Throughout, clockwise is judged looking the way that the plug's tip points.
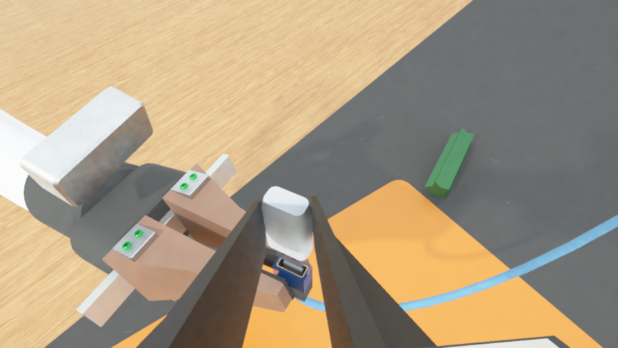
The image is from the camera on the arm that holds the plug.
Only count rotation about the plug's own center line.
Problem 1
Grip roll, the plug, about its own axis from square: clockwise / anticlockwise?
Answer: Clockwise
